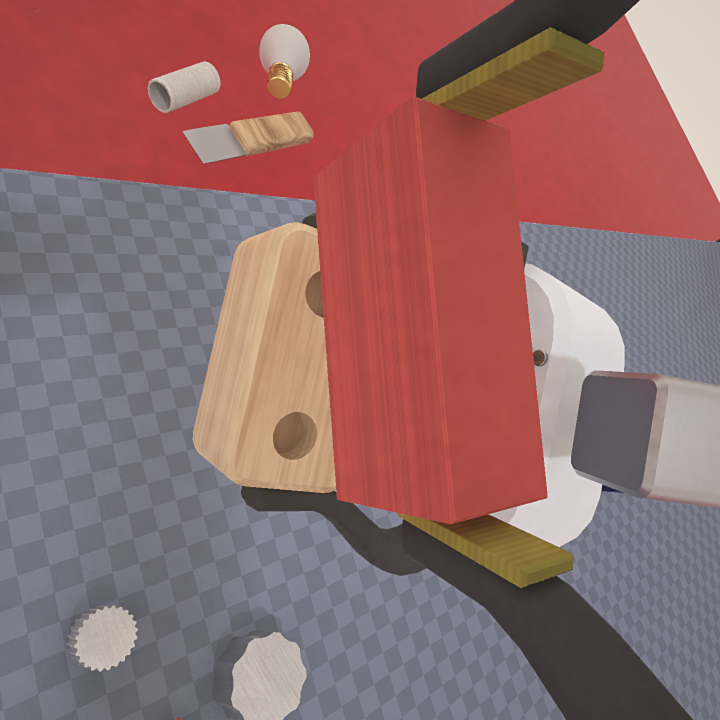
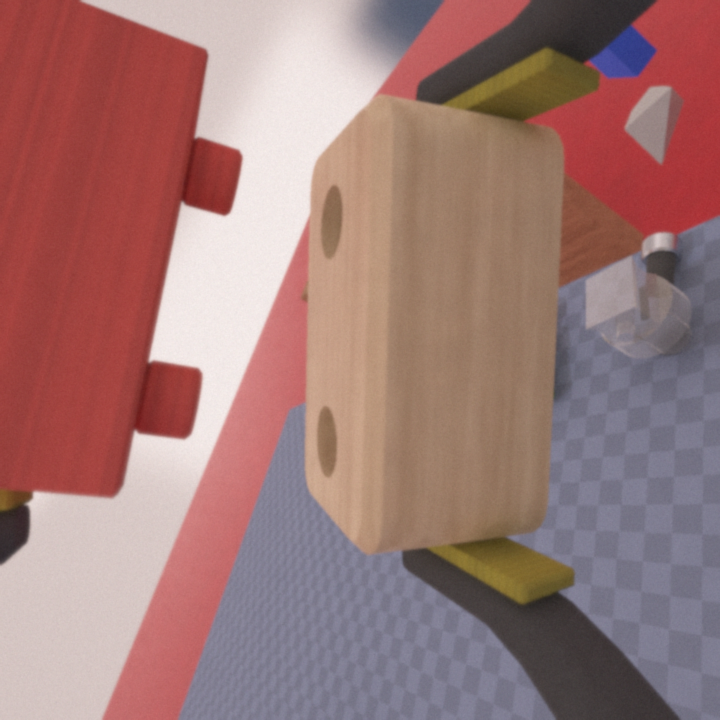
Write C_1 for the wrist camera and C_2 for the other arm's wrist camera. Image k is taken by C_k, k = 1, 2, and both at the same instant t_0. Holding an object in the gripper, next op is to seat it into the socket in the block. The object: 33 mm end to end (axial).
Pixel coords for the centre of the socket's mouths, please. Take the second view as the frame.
(328, 333)

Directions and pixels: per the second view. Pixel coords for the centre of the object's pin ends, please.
(217, 289)

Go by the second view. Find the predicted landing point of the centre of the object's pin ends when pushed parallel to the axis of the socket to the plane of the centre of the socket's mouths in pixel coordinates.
(327, 294)

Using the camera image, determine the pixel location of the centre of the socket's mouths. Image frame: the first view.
(311, 364)

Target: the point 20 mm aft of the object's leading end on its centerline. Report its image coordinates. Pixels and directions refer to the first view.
(421, 321)

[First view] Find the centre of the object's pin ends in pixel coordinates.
(348, 340)

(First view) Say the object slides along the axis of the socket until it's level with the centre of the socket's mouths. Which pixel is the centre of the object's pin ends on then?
(312, 337)

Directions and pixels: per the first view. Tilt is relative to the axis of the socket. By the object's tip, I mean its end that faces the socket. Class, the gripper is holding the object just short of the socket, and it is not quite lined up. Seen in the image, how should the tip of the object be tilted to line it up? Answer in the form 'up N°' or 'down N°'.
up 10.3°

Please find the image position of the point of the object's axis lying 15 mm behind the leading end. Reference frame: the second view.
(87, 259)

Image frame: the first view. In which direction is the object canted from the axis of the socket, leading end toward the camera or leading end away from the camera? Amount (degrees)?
Toward, 1.2°

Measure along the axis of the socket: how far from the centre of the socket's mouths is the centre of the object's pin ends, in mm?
14.5 mm

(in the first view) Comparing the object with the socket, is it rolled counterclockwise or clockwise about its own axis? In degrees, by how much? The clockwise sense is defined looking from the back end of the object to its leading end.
Counterclockwise, 13.2°

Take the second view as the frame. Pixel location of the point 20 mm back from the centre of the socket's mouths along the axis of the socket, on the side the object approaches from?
(171, 329)

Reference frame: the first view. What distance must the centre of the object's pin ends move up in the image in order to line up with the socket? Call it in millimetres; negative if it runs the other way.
-5.4

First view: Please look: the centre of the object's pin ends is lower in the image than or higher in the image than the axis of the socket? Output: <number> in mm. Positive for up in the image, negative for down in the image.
5.4
